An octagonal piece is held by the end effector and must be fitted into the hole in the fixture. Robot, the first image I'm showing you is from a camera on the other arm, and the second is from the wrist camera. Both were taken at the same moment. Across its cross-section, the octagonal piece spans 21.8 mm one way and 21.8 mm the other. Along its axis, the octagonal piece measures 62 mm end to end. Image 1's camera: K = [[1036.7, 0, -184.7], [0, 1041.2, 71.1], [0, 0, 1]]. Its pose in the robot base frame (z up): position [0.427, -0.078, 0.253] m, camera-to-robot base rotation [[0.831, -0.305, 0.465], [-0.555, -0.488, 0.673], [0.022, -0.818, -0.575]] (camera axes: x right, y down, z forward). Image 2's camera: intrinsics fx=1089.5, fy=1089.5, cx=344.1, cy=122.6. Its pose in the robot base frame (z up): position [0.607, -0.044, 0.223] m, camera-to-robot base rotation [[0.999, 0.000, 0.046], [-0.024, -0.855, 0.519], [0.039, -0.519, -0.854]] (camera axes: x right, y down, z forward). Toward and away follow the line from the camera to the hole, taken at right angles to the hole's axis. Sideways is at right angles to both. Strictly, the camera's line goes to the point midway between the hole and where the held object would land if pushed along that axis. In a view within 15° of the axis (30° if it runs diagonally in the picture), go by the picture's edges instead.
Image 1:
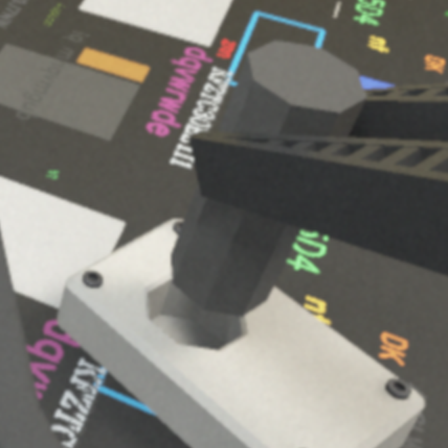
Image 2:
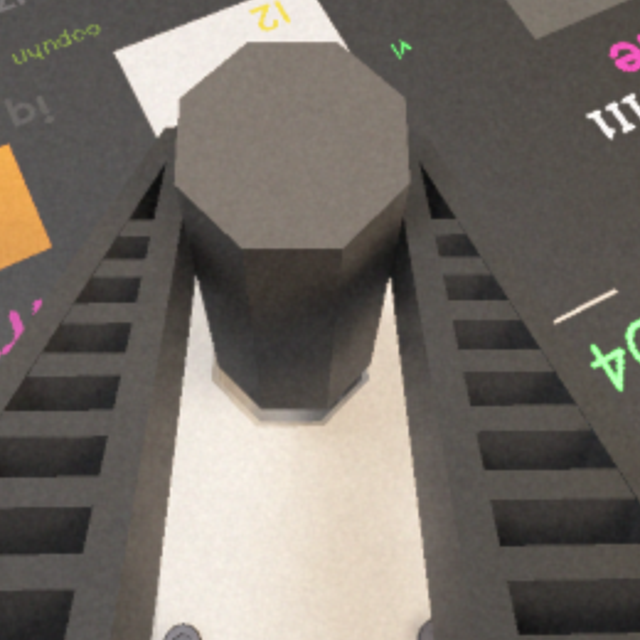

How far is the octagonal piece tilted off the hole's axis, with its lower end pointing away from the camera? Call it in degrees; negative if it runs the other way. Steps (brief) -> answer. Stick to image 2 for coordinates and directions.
Lower end at (294,334)
50 mm back along its center line: (293,191)
If it were straight, that would be at (294,165)
The difference has a component of 25.4 px toward the camera
At about 8.43 px/mm, that's 25.4 / 8.43 = 3.0 mm
Its rear end leans asin(3.0 / 50) = 3° that way, so its lower end points away from the camera
So: 3
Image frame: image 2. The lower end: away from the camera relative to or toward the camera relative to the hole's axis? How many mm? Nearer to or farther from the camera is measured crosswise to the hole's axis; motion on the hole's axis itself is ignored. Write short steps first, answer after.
Image 2: lower end at (294,334), hole at (290,349)
Image 1: lower end at (217,277), hole at (195,310)
Let g be the gap along the axis, d the offset away from image 2's camera, and s the offset to the right in image 2
s ≈ 0.6 mm
In image 2 it looks 2.2 mm out along the axis: 0.33 g + 0.94 d - 0.01 s = 2.2
In image 1 it looks 9.1 mm out along the axis: 0.72 g + 0.31 d + 0.62 s = 9.1
Solving: g = 13.1 mm, d = -2.2 mm
So: Toward, 2.2 mm
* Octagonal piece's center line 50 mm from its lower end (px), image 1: (286,119)
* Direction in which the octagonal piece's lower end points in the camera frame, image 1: [-0.05, 0.79, 0.62]
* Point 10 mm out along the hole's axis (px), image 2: (290,326)
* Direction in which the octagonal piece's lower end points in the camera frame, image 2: [-0.04, 0.47, 0.88]
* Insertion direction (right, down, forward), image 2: [-0.04, 0.52, 0.85]
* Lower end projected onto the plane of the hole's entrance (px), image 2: (294,364)
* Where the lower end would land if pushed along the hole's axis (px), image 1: (204,315)
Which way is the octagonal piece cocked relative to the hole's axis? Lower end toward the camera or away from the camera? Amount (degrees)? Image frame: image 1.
Away, 2°
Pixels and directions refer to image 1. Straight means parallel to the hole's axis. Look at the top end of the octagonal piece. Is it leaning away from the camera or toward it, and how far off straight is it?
Toward the camera, 2 degrees
